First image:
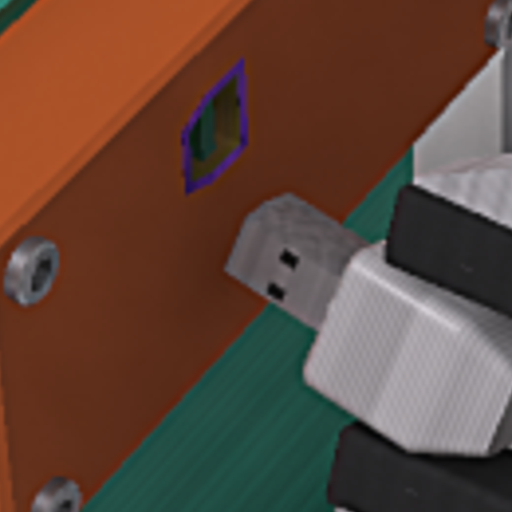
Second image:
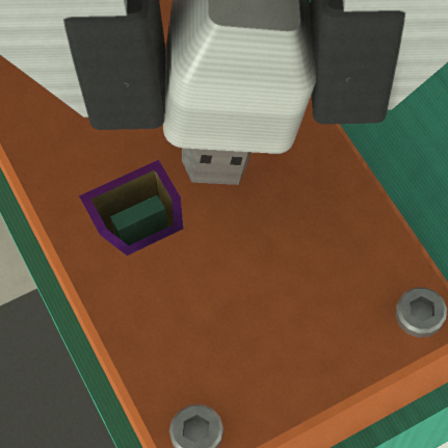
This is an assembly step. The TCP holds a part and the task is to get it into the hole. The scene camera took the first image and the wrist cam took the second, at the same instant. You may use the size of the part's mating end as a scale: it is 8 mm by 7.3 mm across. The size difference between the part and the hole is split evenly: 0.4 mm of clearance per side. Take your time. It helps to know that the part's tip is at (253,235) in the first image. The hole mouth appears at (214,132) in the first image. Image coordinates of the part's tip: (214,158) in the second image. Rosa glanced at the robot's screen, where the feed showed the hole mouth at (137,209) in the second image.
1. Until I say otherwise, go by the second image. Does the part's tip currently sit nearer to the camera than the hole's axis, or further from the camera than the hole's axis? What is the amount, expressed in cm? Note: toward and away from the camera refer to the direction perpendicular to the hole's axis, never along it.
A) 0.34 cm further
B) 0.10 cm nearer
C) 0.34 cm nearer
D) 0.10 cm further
A
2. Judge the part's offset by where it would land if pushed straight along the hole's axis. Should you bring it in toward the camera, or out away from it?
In toward the camera
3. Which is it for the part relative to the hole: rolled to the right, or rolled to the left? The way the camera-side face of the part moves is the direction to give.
Left
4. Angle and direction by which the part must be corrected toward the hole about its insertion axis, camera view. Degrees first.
27° counterclockwise
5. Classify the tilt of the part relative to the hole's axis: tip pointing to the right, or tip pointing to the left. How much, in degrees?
Left, 9°
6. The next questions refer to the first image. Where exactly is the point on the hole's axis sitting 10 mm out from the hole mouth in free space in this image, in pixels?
(306,171)
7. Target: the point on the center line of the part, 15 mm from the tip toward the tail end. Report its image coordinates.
(383,319)
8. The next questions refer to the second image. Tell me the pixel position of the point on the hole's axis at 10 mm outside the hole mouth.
(127,168)
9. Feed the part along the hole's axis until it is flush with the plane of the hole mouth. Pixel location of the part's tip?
(215,174)
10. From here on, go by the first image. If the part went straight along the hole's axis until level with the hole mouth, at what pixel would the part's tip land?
(218,220)
